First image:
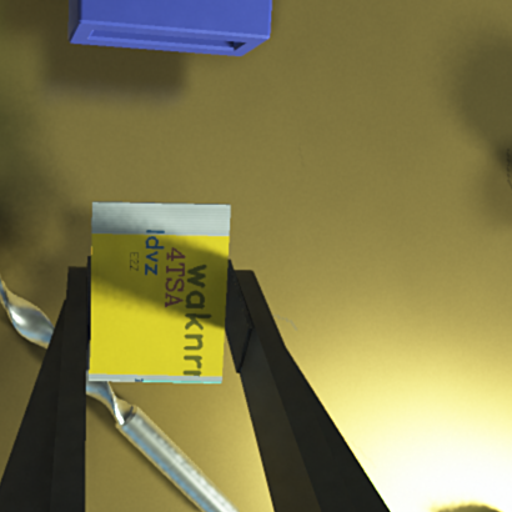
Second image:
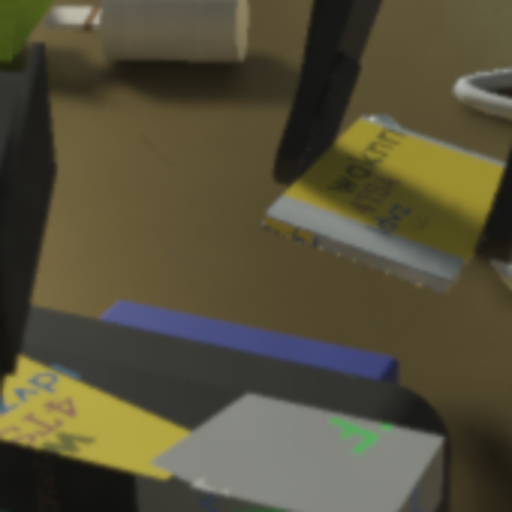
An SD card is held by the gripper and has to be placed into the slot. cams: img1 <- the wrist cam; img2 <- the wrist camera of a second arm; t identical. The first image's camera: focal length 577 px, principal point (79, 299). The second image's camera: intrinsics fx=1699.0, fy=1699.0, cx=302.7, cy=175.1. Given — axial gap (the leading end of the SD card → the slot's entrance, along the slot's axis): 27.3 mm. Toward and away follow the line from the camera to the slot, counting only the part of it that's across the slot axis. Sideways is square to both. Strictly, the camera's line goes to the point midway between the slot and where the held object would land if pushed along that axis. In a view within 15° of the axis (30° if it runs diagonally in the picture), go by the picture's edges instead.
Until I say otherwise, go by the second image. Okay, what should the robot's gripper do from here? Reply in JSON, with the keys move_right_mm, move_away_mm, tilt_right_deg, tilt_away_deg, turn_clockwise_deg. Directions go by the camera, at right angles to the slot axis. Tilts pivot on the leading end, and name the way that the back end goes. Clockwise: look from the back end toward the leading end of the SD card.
{"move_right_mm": 0.0, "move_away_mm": 0.3, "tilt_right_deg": 0, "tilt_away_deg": 0, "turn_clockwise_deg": 10}
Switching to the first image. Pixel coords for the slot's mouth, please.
(166, 41)
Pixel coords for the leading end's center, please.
(160, 202)
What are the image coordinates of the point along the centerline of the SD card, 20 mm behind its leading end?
(156, 315)
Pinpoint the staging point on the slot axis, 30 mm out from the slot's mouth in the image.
(160, 218)
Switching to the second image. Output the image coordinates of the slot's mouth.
(256, 370)
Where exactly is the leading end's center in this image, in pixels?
(354, 254)
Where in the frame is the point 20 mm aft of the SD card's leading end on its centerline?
(412, 185)
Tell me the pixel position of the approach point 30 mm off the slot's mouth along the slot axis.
(361, 245)
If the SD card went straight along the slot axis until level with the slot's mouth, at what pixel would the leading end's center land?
(257, 368)
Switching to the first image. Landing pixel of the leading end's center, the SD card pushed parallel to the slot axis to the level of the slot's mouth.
(166, 40)
